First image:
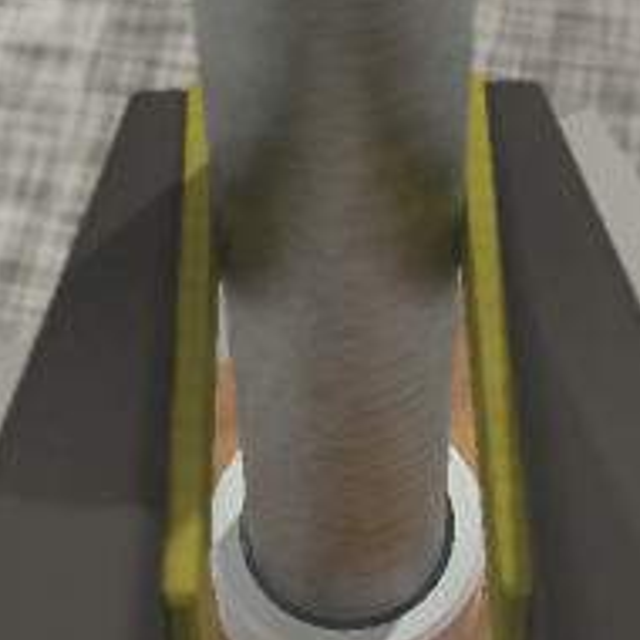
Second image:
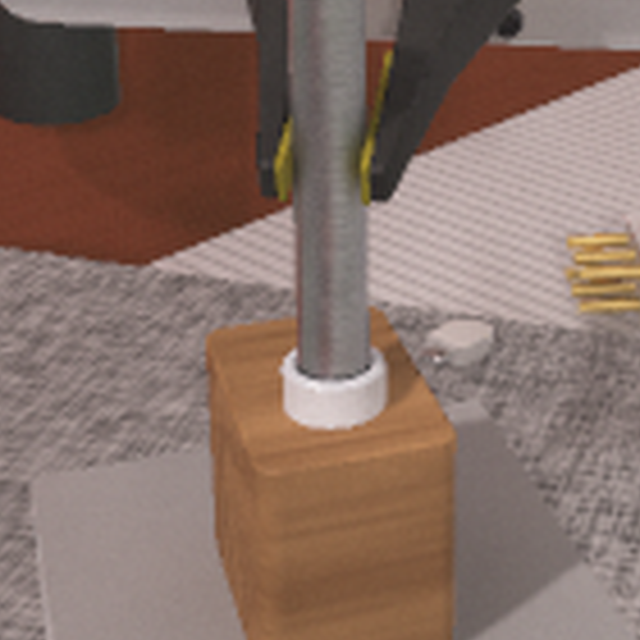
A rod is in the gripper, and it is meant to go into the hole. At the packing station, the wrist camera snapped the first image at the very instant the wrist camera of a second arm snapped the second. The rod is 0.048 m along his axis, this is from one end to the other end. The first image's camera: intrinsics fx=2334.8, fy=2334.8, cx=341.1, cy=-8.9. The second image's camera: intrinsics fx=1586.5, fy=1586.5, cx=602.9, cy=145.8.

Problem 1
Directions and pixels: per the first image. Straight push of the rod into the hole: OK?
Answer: Yes. It's lined up and straight, so guide it straight in.
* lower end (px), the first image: x=347, y=525
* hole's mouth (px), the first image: x=347, y=525
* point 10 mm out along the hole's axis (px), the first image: x=344, y=429
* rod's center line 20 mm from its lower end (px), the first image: x=341, y=315
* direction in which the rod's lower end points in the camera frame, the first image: [0.01, 0.58, 0.81]
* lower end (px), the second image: x=333, y=360
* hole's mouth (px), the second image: x=333, y=361
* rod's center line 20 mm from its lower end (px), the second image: x=330, y=212
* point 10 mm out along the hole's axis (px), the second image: x=332, y=289
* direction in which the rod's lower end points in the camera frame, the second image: [-0.05, 0.93, 0.37]
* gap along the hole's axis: 0.2 mm
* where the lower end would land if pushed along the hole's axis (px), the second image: x=333, y=361
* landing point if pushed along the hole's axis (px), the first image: x=347, y=526
